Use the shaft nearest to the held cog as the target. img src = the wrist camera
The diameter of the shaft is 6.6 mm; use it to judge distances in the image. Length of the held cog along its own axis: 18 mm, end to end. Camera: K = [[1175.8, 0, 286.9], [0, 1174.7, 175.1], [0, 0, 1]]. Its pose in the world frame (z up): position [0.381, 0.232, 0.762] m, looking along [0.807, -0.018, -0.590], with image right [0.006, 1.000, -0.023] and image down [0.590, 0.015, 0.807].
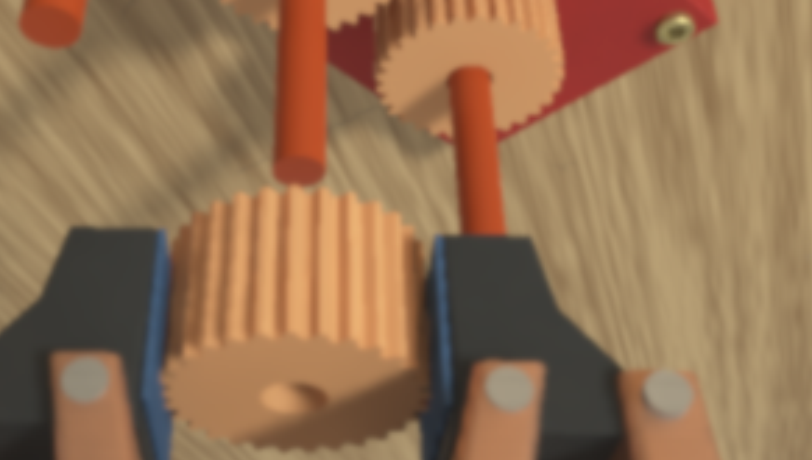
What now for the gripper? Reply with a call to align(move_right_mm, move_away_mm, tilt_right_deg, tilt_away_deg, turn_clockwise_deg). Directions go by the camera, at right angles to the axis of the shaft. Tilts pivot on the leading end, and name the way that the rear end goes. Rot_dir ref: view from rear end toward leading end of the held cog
align(0.0, 0.0, 0, 0, 0)

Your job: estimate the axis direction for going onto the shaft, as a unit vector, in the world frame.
[0.00, 0.00, -1.00]

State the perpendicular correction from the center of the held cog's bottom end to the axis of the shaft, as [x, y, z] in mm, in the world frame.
[0.0, 0.0, 0.0]

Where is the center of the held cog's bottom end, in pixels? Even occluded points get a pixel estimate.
(297, 259)

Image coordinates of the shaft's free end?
(298, 172)

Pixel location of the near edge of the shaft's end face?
(299, 155)

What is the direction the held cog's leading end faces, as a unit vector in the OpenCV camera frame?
[0.02, -0.81, 0.59]

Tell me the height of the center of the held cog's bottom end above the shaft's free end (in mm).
12.7 mm

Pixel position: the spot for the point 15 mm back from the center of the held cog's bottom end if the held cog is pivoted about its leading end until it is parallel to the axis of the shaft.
(294, 376)

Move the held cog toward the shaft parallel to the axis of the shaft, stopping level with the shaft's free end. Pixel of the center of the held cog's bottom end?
(299, 171)

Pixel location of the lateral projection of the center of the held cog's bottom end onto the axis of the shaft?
(296, 259)

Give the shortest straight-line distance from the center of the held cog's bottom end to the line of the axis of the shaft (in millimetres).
0.0 mm

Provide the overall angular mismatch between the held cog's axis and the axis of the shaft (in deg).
0.0°
